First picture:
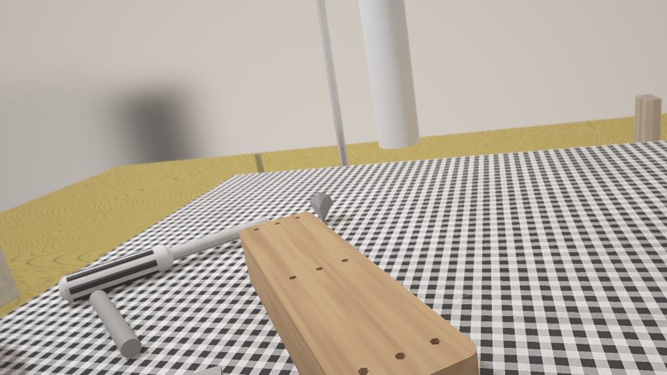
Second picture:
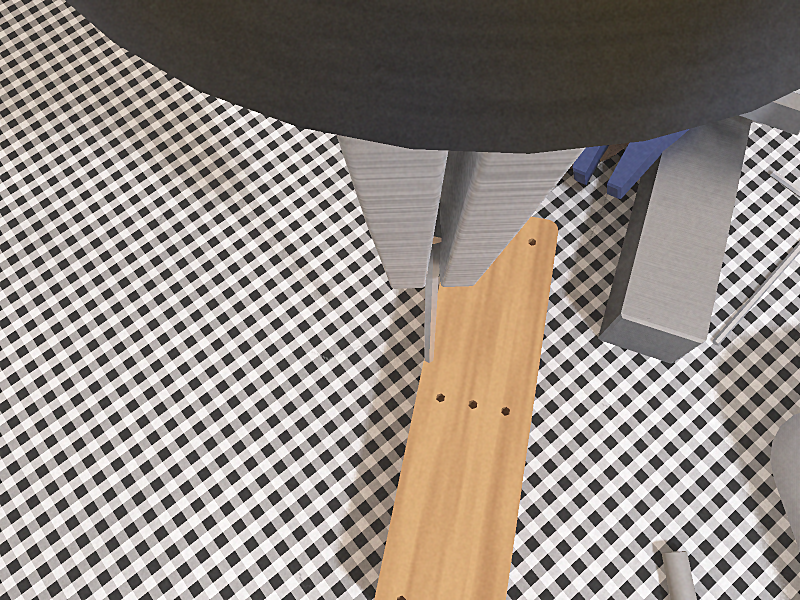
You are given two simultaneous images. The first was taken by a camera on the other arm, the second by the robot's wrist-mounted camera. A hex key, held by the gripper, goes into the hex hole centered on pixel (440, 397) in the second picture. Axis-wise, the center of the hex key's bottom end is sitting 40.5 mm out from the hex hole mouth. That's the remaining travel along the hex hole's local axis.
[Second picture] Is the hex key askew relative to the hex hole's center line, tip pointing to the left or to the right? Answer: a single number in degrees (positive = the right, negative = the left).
0.8
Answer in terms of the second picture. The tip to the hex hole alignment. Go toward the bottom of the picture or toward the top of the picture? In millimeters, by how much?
3.5 mm down
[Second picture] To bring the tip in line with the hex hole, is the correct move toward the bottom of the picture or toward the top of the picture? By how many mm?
3.5 mm down
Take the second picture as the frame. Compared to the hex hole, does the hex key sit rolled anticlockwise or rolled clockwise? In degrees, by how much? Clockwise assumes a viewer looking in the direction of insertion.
Unclear from this view: probably between 3.0° anticlockwise and 31.0° anticlockwise. I'd look again from closer, or from another side.
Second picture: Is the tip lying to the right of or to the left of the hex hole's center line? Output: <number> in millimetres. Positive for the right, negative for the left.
-5.0
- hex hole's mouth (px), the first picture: x=345, y=260
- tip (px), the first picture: x=344, y=165
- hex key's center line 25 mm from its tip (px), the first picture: x=335, y=102
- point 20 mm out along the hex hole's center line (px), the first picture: x=337, y=216
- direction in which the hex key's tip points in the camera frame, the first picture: [0.15, 0.95, 0.28]
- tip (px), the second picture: x=428, y=358
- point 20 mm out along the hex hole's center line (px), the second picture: x=443, y=385
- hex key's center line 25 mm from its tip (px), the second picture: x=429, y=332
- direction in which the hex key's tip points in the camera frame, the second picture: [0.03, 0.35, 0.94]
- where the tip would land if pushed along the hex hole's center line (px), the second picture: x=426, y=388
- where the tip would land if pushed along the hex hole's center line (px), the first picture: x=359, y=258
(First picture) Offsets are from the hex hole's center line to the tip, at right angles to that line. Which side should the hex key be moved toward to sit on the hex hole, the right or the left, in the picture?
left
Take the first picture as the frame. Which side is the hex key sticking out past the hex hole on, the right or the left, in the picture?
right
